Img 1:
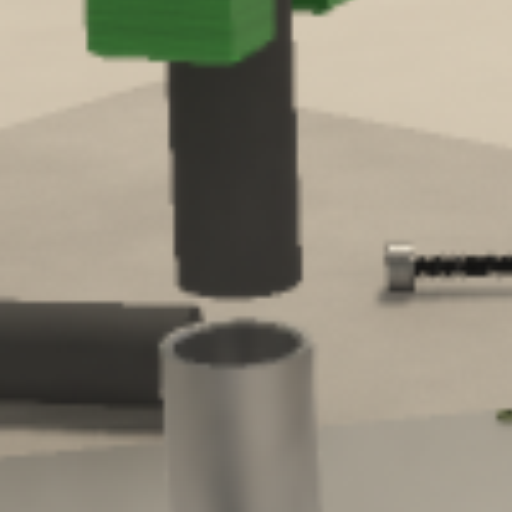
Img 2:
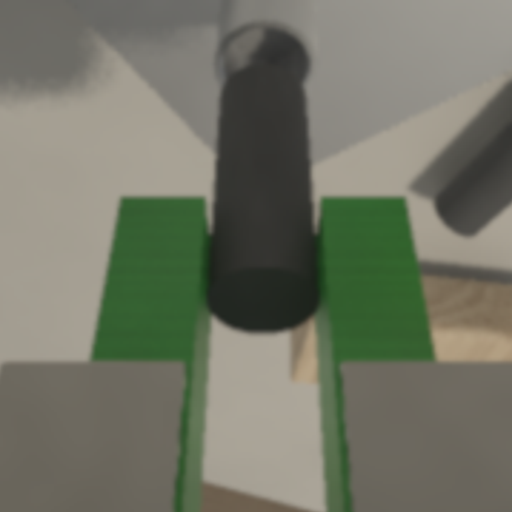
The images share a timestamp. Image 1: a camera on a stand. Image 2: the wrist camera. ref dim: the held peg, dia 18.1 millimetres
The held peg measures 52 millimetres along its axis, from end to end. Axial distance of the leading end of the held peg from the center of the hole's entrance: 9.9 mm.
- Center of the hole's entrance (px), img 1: (236, 342)
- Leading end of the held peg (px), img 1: (239, 280)
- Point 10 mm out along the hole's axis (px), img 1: (232, 278)
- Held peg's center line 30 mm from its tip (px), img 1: (230, 82)
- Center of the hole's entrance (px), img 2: (265, 68)
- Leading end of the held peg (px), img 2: (263, 101)
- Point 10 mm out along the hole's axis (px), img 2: (265, 96)
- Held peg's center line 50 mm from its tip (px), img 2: (263, 291)
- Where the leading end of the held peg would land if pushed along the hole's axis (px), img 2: (264, 73)
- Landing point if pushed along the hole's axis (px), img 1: (242, 344)
